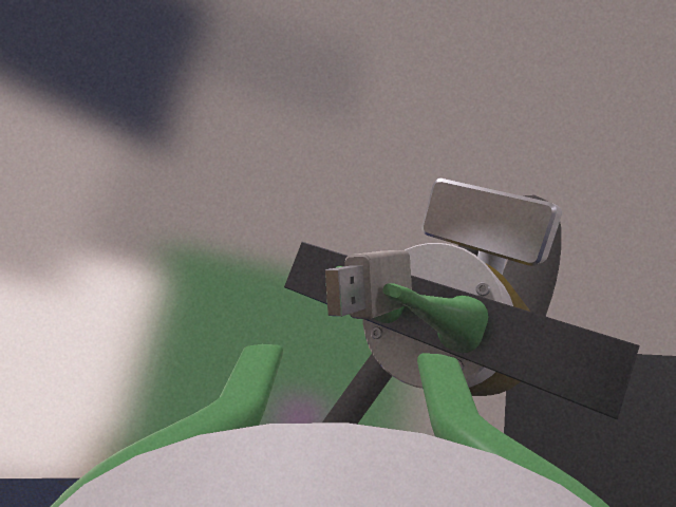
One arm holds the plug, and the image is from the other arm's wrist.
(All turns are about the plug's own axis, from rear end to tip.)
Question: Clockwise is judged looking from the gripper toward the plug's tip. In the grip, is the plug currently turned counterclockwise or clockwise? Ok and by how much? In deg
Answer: 16 deg clockwise
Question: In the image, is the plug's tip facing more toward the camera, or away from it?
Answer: toward
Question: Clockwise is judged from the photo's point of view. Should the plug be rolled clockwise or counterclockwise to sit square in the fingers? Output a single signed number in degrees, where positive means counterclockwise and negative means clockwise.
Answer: -16
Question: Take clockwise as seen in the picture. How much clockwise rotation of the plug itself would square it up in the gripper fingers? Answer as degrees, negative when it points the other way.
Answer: 16
